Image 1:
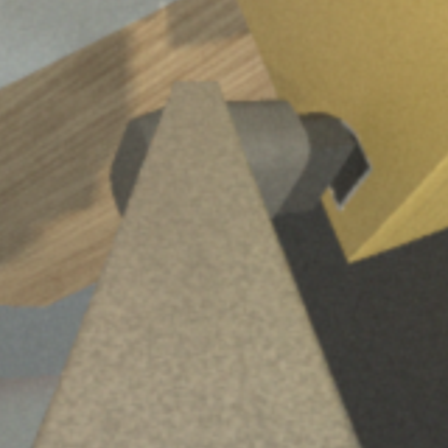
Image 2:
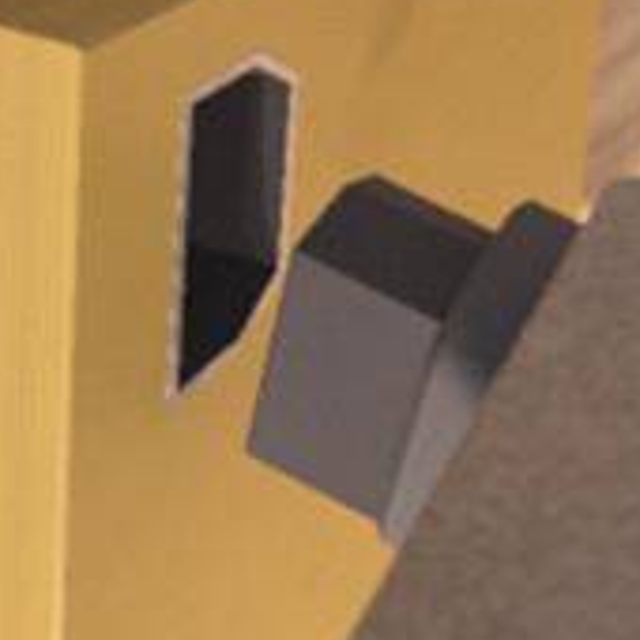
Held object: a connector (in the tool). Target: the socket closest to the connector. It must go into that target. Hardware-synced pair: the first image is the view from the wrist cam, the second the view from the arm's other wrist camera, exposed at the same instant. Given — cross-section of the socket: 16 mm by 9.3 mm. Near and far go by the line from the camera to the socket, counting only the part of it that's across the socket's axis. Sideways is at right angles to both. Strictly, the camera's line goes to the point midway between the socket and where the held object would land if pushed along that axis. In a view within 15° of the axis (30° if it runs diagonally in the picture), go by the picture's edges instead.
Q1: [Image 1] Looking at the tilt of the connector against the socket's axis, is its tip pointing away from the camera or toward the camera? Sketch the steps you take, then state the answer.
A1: If it were straight, the connector would be seen about 67° from end-on
It's seen about 56° from end-on
Its back end leans 67 - 56 = 11° toward the camera, so its tip points away from the camera
Answer: Away
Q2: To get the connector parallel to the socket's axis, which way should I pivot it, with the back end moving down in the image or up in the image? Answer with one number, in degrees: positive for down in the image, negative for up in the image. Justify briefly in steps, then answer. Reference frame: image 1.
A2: Tip at (322, 156)
30 mm back along its center line: (137, 169)
If it were straight, that would be at (130, 204)
The difference has a component of 31.8 px up in the image
At about 7.07 px/mm, that's 31.8 / 7.07 = 4.5 mm
Its back end leans asin(4.5 / 30) = 9° that way, so its tip points down in the image
Answer: +9
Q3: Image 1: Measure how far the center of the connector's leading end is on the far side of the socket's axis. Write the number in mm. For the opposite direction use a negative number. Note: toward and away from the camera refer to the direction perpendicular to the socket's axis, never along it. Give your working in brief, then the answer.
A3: Image 1: tip at (322, 156), socket at (342, 162)
Image 2: tip at (310, 295), socket at (236, 212)
Let g be the gap along the axis, d the offset away from image 1's camera, and s the offset downward in image 1
s ≈ -1.8 mm
In image 1 it looks 2.6 mm out along the axis: 0.91 g + 0.41 d = 2.6
In image 2 it looks 3.0 mm across the axis (down is positive): -0.97 d + 0.23 s = 3.0
Solving: g = 4.4 mm, d = -3.5 mm
Answer: -3.5
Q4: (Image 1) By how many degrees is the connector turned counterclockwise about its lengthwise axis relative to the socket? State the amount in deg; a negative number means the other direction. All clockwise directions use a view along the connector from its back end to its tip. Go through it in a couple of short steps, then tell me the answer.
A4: Across its tip, its midline runs from (311, 135) to (335, 178)
Matched to the socket, that would run from (313, 131) to (332, 182)
So it's rolled about 13° counterclockwise
Answer: +13
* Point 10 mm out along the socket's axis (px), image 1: (284, 179)
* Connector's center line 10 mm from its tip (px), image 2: (479, 380)
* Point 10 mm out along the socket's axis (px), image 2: (407, 262)
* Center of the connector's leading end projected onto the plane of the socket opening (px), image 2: (238, 273)
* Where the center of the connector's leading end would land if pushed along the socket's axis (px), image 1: (348, 149)
